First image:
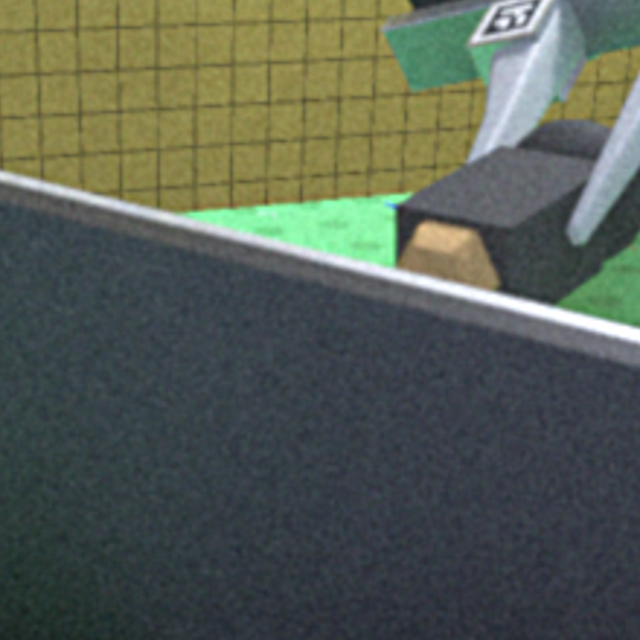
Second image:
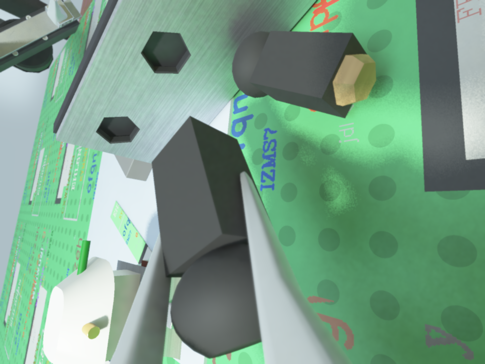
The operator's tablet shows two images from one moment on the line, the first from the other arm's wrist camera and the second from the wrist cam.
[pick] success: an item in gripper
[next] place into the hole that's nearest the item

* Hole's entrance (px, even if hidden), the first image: [237, 402]
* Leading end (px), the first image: [431, 284]
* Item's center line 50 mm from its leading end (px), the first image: [554, 206]
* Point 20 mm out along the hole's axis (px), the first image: [309, 364]
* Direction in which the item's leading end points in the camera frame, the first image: [-0.52, 0.44, -0.73]
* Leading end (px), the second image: [191, 137]
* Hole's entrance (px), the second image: [166, 54]
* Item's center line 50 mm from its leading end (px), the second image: [224, 262]
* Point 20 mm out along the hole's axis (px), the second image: [174, 77]
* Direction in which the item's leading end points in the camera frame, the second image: [-0.29, -0.78, 0.55]
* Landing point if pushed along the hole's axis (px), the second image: [163, 49]
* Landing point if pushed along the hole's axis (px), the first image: [231, 385]

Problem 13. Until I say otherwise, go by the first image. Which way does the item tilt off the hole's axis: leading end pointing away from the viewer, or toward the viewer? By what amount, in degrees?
Away, 2 degrees

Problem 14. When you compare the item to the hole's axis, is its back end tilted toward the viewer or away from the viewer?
Toward

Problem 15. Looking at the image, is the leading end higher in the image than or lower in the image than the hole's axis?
Higher

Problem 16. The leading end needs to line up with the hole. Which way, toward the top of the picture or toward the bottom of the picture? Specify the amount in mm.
Down, 3 mm

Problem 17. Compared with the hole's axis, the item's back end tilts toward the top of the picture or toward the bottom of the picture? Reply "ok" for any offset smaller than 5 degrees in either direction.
ok

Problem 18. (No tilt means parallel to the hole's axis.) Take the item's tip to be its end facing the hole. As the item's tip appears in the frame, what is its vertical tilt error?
Tip tilted down

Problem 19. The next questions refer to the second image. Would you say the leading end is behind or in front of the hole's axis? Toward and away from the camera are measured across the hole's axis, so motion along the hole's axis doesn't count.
In front

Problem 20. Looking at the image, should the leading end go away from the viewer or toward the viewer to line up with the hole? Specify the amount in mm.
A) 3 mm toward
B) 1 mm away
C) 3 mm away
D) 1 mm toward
C

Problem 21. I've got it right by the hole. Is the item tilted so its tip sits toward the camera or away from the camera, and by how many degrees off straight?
Tip away from the camera, 3°

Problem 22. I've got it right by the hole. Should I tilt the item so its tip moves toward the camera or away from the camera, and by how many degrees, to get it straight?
Tip toward the camera, 3°

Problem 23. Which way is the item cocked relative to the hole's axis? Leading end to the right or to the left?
Right

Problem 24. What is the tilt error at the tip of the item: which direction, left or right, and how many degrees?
Right, 2°
